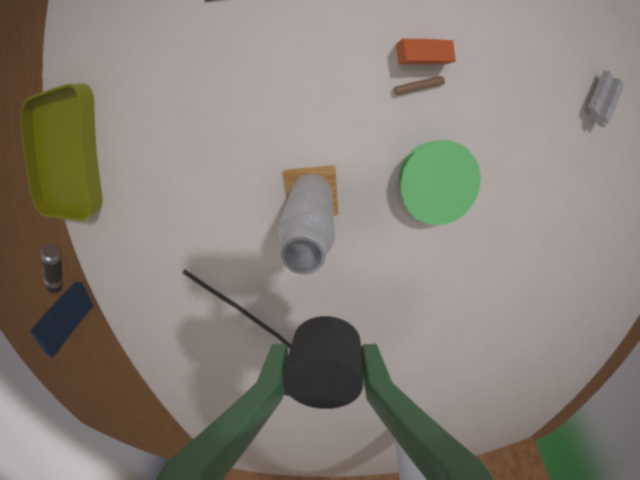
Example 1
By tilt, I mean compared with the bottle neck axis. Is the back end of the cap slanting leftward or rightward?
It slants leftward.
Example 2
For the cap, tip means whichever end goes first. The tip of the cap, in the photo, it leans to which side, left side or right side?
right
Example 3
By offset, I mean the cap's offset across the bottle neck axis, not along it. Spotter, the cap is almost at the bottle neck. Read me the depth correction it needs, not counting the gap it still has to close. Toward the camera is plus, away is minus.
+16.6 mm
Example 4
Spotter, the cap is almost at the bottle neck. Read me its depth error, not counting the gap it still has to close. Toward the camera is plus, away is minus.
-16.6 mm
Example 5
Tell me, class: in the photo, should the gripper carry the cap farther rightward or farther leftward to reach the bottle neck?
It should carry it farther leftward.
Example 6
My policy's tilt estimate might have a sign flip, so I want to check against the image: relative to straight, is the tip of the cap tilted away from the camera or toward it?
The tip is tilted away from the camera.
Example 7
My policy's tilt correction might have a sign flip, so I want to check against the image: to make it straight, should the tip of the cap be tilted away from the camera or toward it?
The tip should be tilted toward the camera.
